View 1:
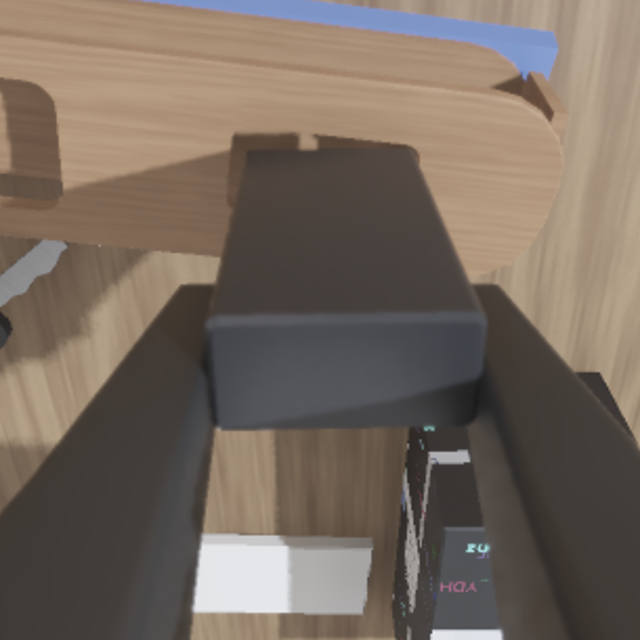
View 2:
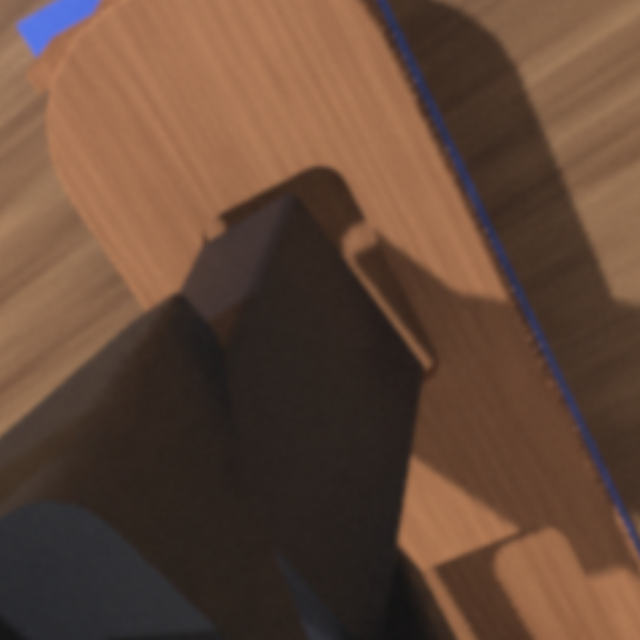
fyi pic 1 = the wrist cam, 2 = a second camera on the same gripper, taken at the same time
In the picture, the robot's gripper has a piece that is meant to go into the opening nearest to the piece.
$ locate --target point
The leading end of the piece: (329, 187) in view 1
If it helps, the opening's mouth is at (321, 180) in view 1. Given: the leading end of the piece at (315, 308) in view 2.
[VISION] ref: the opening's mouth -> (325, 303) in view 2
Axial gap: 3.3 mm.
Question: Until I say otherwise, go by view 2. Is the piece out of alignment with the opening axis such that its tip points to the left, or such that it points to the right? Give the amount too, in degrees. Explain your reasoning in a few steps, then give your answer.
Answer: Tip at (315, 308)
30 mm back along its center line: (273, 445)
If it were straight, that would be at (318, 427)
The difference has a component of 46.5 px to the left
At about 8.65 px/mm, that's 46.5 / 8.65 = 5.4 mm
Its tail end leans asin(5.4 / 30) = 10° that way, so its tip points to the right
=> right, 10°
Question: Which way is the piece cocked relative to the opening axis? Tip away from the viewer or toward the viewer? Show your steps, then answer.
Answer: If it were straight, the piece would be seen about 27° from end-on
It's seen about 33° from end-on
Its tail end leans 33 - 27 = 6° away from the viewer, so its tip points toward the viewer
=> toward
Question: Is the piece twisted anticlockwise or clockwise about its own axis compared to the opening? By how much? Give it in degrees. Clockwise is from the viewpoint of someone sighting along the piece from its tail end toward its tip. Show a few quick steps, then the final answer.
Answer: Across its tip, its midline runs from (247, 222) to (377, 387)
Matched to the opening, that would run from (260, 215) to (364, 392)
So it's rolled about 8° anticlockwise
=> anticlockwise, 8°
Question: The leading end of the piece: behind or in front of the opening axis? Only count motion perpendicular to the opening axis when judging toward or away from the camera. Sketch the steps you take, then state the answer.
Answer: View 2: tip at (315, 308), opening at (325, 303)
View 1: tip at (329, 187), opening at (321, 180)
Let g be the gap along the axis, d the offset away from view 2's camera, and s the offset to the right in view 2
s ≈ -1.4 mm
In view 2 it looks 0.7 mm out along the axis: 0.45 g + 0.89 d + 0.01 s = 0.7
In view 1 it looks 1.3 mm out along the axis: 0.57 g - 0.45 d + 0.68 s = 1.3
Solving: g = 3.3 mm, d = -0.9 mm
=> in front
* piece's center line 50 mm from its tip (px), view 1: (344, 352)
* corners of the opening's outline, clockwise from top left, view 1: (231, 124), (423, 146), (402, 231), (225, 213)
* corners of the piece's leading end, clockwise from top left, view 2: (204, 248), (293, 194), (421, 366), (334, 408)
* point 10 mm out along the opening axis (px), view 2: (326, 336)
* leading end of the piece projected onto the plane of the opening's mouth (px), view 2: (314, 297)
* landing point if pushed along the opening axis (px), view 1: (329, 178)
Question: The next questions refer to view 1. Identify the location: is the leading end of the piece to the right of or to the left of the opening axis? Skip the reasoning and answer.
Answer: right
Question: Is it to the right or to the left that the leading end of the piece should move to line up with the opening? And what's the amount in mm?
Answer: left, 1.5 mm
